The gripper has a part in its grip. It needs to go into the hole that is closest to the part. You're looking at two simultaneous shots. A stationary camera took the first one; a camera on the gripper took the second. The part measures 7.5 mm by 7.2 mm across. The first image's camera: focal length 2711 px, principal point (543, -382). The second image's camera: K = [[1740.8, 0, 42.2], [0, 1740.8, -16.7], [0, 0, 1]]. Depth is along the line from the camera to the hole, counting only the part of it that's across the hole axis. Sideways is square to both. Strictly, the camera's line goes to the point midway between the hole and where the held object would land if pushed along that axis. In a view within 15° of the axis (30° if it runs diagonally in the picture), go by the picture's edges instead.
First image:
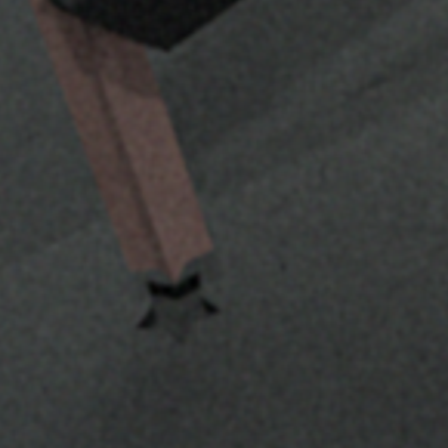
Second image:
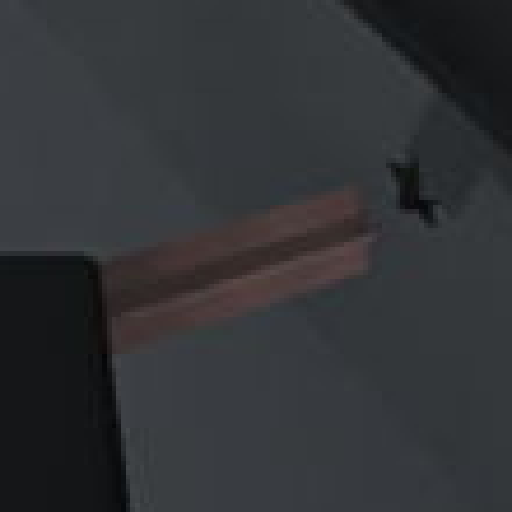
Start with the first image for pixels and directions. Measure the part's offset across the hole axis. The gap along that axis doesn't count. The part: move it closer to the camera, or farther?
Closer

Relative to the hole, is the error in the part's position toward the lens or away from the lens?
Away from the lens

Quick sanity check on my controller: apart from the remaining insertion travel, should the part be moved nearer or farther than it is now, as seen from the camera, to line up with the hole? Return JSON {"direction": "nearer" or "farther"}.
{"direction": "nearer"}

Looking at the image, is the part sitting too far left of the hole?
No

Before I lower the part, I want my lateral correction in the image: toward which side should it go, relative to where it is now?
The left.

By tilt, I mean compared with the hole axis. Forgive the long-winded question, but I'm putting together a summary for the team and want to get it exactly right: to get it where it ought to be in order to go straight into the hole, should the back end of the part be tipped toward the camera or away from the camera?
Toward

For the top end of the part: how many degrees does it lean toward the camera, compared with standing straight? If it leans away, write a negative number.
-10°

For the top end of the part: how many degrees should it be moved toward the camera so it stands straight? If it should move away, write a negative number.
+10°

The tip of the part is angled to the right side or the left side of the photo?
It is angled to the right side.
